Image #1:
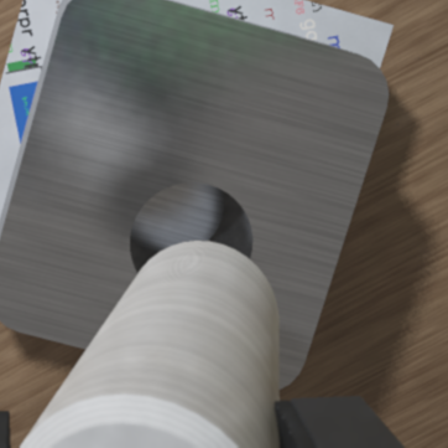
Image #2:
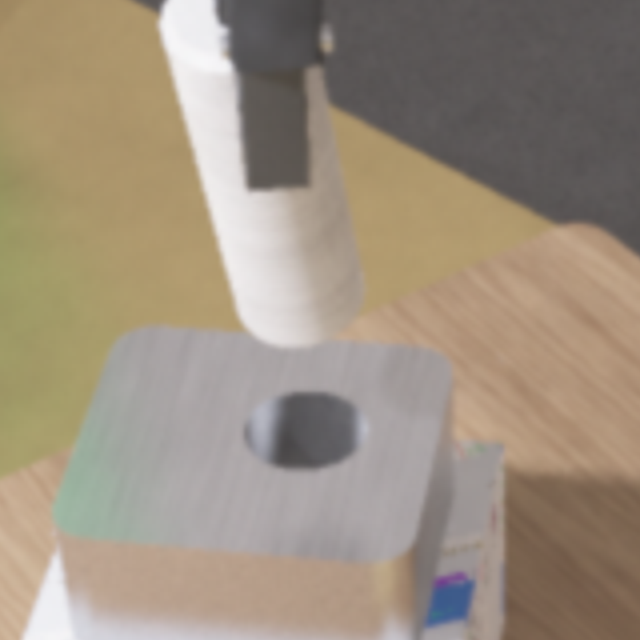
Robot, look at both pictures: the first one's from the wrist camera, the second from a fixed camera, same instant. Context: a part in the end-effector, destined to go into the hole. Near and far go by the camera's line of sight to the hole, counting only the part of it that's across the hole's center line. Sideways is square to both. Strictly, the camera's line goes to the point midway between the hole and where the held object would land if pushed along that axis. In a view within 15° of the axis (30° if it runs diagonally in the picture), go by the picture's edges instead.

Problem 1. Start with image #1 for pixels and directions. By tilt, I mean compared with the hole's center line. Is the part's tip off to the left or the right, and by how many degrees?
The right, 10°

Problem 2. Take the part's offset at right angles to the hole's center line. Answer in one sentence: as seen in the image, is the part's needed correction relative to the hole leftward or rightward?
Its needed correction is rightward.

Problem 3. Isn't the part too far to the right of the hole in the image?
No

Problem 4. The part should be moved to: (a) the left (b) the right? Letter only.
b

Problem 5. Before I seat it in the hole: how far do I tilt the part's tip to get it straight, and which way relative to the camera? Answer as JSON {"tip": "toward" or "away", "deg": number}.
{"tip": "toward", "deg": 12}

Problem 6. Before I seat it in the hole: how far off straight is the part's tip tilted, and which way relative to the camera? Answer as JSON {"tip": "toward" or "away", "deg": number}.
{"tip": "away", "deg": 12}
